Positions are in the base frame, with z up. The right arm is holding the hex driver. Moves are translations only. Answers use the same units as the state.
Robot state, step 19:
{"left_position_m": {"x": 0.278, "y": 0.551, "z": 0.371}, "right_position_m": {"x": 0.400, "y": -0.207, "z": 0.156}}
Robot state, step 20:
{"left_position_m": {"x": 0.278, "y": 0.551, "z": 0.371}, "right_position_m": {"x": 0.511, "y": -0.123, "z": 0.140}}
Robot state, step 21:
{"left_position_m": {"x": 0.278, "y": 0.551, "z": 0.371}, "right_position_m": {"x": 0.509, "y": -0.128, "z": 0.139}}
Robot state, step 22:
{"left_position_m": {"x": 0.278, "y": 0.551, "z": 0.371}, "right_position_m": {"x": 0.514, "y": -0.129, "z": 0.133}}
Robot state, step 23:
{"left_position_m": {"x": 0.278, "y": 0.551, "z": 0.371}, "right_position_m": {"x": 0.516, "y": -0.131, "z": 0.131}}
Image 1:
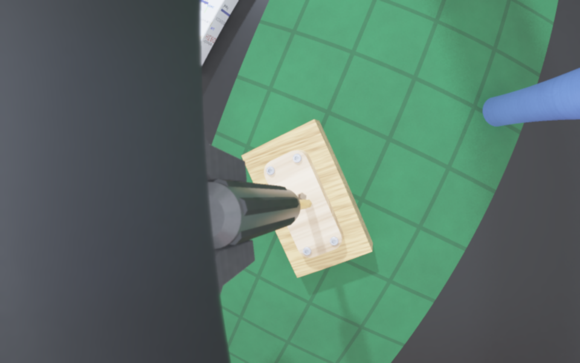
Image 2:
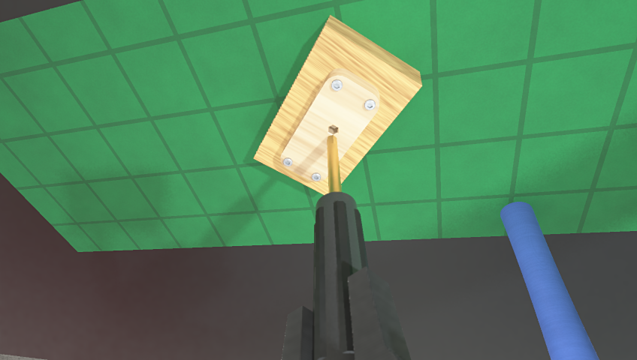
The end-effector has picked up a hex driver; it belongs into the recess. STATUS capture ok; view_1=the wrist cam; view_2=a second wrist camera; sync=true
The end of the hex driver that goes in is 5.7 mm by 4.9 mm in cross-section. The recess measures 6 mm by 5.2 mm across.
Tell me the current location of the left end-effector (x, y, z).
{"x": 0.278, "y": 0.551, "z": 0.371}

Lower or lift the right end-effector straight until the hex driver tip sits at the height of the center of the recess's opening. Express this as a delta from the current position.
{"x": 0.000, "y": 0.000, "z": -0.001}

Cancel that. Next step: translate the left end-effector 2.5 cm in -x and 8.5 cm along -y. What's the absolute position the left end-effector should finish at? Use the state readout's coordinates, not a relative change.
{"x": 0.253, "y": 0.466, "z": 0.371}

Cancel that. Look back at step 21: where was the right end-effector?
{"x": 0.509, "y": -0.128, "z": 0.139}
